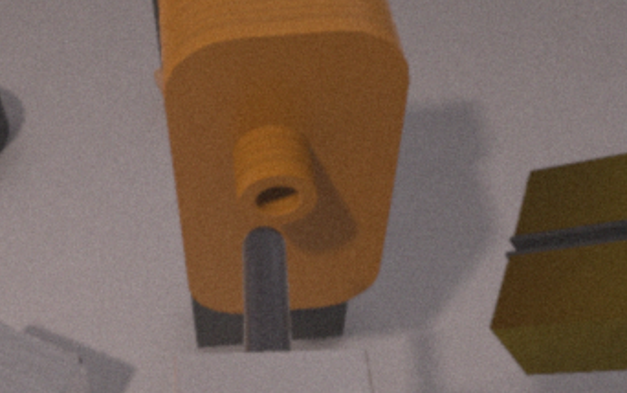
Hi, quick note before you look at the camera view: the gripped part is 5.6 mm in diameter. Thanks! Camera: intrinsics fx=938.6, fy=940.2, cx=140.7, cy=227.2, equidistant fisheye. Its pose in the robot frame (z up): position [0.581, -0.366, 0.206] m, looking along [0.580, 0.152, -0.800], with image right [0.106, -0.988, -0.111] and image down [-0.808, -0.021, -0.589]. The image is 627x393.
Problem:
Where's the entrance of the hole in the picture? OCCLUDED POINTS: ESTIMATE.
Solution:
(277, 200)
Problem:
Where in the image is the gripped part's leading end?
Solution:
(263, 230)
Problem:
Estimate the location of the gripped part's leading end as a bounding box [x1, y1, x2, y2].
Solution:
[253, 224, 273, 236]
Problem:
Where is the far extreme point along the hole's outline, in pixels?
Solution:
(279, 214)
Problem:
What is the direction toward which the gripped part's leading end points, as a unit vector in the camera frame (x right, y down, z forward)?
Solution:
[0.04, -0.79, 0.61]
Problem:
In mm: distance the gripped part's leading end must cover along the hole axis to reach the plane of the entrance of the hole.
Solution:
11.1 mm
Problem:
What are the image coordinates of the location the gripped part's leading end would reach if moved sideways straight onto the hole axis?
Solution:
(286, 265)
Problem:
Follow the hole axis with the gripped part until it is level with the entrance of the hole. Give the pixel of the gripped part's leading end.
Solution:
(255, 163)
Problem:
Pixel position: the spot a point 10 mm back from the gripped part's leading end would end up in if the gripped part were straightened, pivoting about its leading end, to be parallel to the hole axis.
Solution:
(271, 296)
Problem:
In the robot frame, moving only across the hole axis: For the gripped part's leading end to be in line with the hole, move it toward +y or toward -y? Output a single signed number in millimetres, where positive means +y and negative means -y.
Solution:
-3.1
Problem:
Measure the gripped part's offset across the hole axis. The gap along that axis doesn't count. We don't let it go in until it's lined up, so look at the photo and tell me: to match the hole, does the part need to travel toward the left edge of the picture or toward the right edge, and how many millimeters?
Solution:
Toward the right edge, 2.4 mm
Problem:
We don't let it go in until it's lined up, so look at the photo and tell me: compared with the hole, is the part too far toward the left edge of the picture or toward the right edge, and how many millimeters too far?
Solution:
Toward the left edge, 2.4 mm
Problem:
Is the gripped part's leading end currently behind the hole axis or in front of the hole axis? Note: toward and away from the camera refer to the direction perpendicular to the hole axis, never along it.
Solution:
In front
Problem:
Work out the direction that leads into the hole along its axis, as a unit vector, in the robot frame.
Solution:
[0.99, 0.13, 0.00]
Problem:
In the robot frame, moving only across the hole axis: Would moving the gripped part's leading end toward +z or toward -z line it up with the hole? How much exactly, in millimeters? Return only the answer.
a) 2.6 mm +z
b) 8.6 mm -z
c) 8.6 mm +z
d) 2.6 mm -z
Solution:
b
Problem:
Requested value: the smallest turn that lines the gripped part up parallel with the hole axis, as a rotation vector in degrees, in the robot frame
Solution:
[0, -2, 3]
